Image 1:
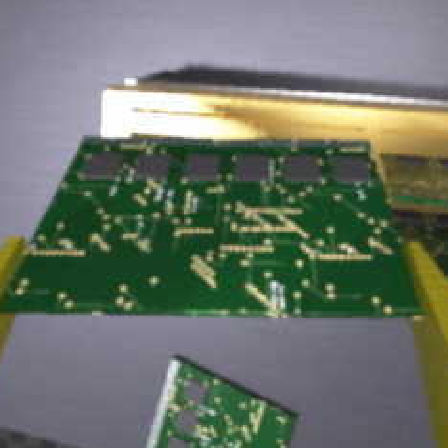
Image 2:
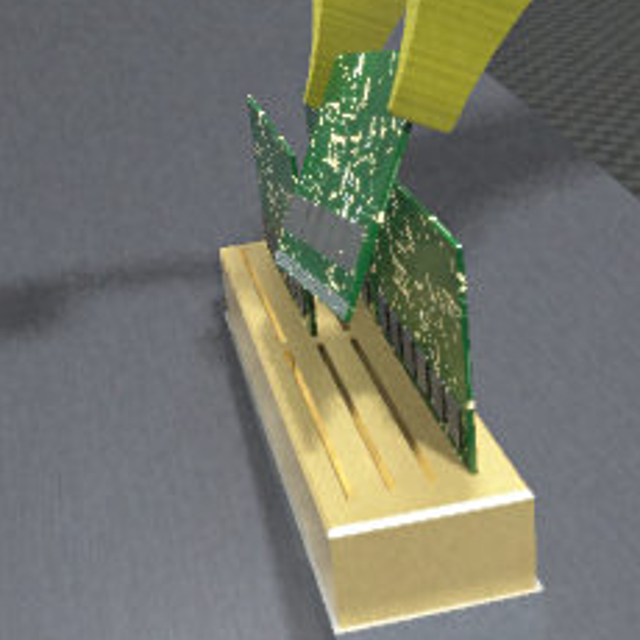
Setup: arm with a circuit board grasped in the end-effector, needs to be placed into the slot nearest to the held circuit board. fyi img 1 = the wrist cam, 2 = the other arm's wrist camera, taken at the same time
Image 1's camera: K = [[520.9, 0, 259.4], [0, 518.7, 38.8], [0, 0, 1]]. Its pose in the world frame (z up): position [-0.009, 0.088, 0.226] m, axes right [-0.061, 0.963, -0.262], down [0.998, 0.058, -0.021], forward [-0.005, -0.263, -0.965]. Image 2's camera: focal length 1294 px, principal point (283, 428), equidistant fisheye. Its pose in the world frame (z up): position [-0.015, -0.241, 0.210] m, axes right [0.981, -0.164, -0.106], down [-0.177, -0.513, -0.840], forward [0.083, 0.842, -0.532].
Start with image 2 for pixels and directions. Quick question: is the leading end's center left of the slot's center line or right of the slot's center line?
right

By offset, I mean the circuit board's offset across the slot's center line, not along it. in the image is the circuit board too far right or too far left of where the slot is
too far right

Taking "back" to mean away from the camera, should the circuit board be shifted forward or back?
forward

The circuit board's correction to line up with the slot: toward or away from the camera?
Toward

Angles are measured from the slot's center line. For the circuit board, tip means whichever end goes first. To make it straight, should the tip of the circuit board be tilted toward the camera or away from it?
The tip should be tilted 14° away from the camera.

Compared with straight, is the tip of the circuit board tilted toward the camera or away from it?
The tip is tilted 14° toward the camera.

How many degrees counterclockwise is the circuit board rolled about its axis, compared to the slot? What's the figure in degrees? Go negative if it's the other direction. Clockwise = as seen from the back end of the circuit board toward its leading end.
0

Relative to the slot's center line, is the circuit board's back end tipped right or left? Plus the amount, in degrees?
24 degrees right

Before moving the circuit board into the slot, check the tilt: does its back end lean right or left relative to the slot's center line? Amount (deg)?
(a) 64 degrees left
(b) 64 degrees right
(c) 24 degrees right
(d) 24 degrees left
c
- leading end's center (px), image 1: (227, 139)
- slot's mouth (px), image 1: (243, 118)
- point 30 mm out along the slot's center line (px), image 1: (224, 130)
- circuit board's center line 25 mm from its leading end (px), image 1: (221, 196)
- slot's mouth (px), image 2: (314, 415)
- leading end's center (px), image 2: (306, 288)
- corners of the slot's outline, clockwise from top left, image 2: (283, 352), (290, 351), (354, 494), (344, 496)
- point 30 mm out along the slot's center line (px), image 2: (300, 304)
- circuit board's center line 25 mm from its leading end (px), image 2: (336, 189)
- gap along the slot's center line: 33 mm
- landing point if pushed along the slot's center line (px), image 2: (321, 410)
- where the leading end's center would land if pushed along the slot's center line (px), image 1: (247, 124)

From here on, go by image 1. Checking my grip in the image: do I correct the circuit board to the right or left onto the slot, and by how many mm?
Left, 2 mm

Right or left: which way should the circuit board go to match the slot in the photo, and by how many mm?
Left, 2 mm

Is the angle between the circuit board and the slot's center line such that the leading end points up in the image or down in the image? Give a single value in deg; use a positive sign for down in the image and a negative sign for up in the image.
-26
